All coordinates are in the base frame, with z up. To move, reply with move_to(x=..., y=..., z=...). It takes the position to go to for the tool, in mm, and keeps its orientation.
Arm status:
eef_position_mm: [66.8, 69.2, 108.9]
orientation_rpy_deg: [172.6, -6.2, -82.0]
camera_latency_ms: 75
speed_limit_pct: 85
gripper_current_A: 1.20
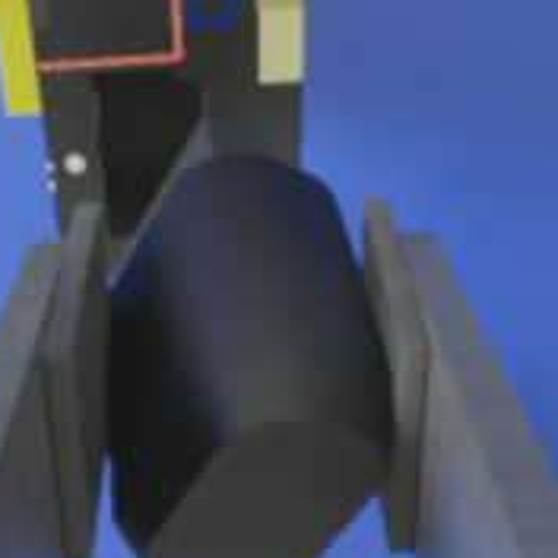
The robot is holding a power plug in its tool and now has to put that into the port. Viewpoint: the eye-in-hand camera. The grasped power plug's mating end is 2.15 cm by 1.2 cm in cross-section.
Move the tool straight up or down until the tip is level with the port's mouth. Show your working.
Now at [66.8, 69.2, 108.9]
Move by [0.0, 0.0, -11.7]
x: 66.8 + 0.0 = 66.8
y: 69.2 + 0.0 = 69.2
z: 108.9 - 11.7 = 97.2
Answer: move_to(x=66.8, y=69.2, z=97.2)
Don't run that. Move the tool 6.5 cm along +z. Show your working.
Now at [66.8, 69.2, 108.9]
Move by [0.0, 0.0, 65.0]
x: 66.8 + 0.0 = 66.8
y: 69.2 + 0.0 = 69.2
z: 108.9 + 65.0 = 173.9
Answer: move_to(x=66.8, y=69.2, z=173.9)
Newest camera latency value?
75 ms
